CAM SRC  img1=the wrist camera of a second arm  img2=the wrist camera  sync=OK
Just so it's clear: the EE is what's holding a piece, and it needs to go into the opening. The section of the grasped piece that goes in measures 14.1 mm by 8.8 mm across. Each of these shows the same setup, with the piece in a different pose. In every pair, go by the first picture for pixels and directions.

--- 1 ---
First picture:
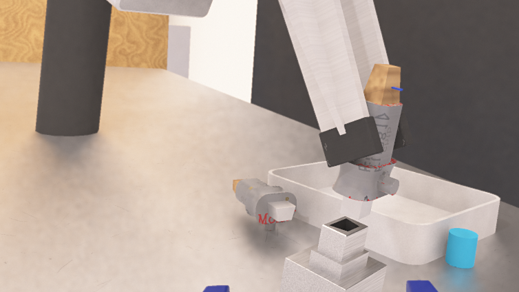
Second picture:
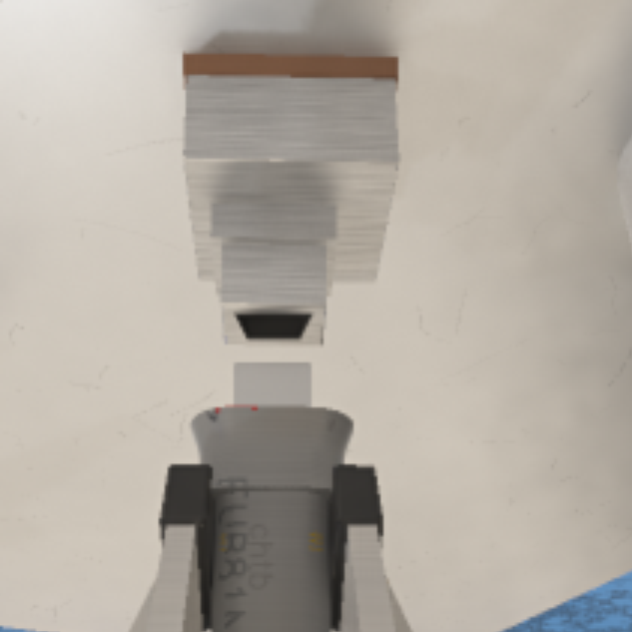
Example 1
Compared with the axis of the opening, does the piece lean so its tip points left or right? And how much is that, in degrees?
0.5° left
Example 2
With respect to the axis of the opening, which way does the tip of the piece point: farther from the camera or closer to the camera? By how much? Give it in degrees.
0.5° farther
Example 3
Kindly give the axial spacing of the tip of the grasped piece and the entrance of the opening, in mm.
7.4

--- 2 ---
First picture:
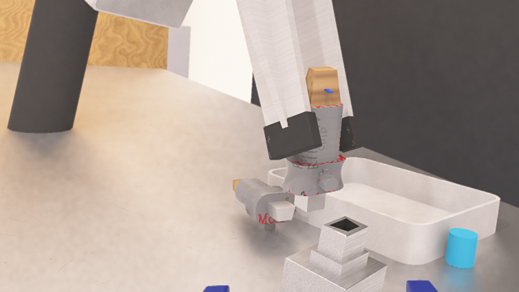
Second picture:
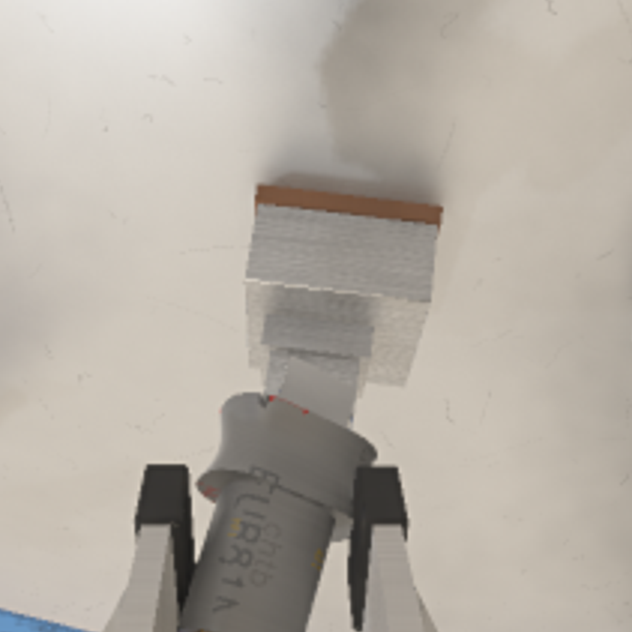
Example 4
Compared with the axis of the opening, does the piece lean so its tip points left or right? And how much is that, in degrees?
4.6° right
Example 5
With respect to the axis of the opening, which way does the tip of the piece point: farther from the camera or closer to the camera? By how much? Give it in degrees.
6.4° farther
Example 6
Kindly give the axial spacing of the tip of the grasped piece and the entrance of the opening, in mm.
0.9

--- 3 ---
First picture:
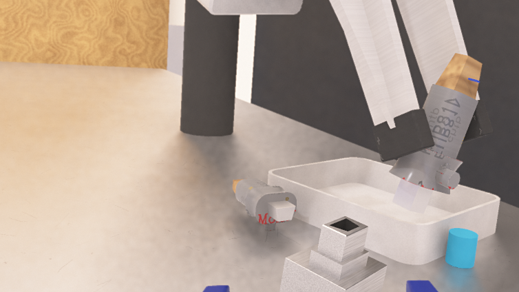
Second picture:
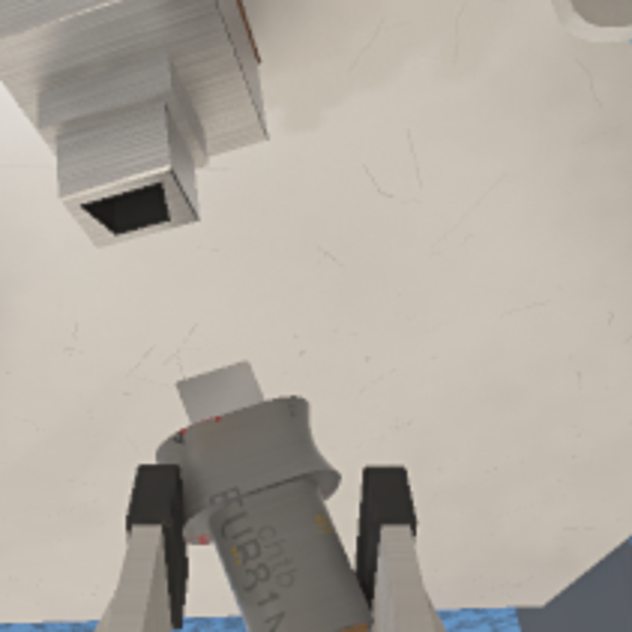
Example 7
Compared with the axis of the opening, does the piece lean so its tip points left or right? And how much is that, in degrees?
9.3° left
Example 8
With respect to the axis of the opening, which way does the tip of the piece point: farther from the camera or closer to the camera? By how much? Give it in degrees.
10.9° closer
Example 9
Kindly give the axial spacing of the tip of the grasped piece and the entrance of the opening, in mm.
18.3

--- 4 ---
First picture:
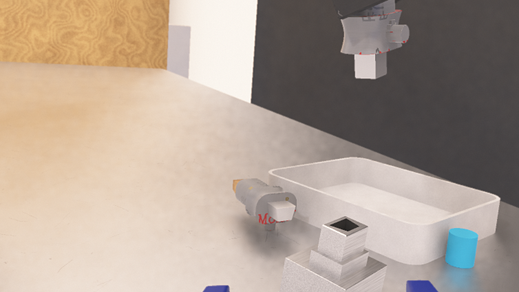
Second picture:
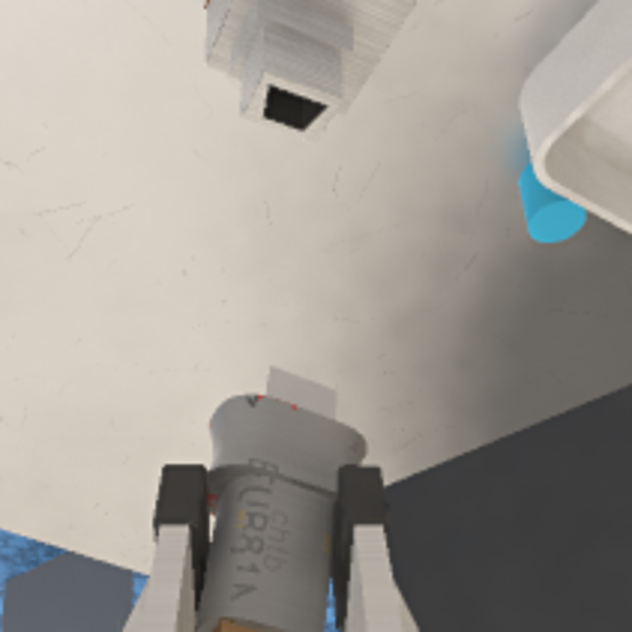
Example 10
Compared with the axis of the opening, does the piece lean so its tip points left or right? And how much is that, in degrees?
12.0° right
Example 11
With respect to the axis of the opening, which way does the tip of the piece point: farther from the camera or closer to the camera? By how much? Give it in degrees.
6.0° farther
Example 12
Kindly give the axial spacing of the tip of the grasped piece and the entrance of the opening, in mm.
69.9

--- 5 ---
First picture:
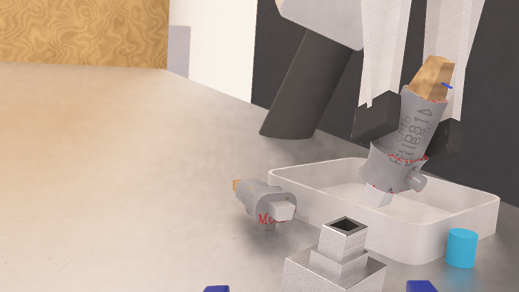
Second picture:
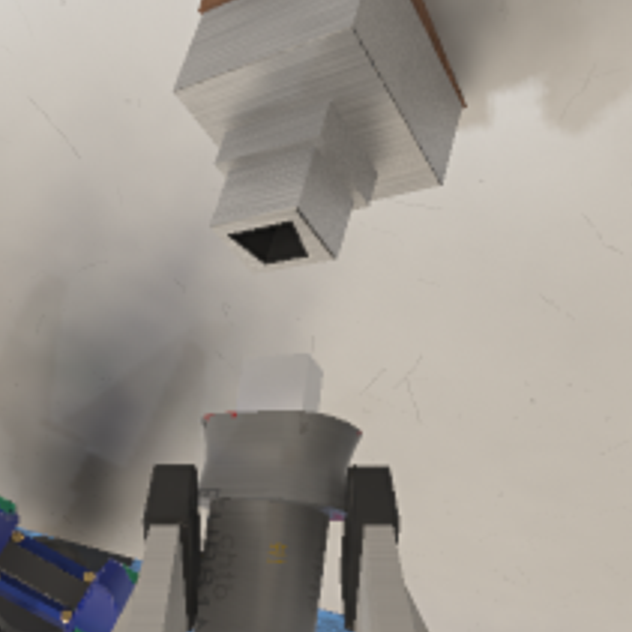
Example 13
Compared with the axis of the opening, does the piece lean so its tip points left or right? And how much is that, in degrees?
11.8° left
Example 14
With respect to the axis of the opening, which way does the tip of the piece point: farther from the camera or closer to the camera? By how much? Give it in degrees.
5.6° farther
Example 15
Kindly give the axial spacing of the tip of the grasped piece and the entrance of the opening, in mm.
16.4
